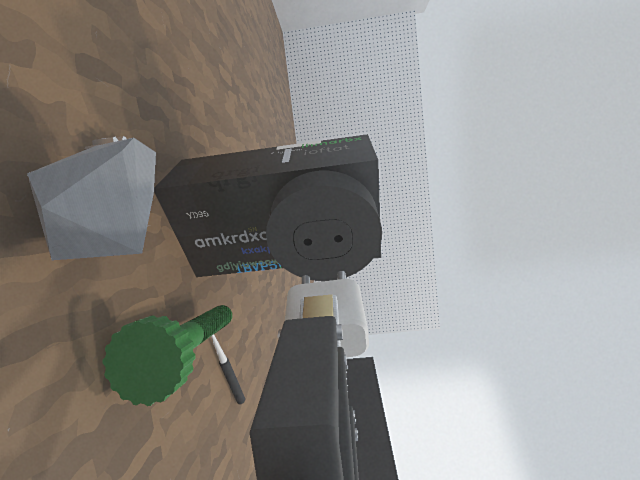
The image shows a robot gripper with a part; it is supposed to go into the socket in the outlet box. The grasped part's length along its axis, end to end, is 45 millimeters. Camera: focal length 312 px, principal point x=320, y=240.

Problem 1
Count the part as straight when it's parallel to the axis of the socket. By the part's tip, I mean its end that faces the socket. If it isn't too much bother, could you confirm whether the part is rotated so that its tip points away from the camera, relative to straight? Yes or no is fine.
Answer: Yes
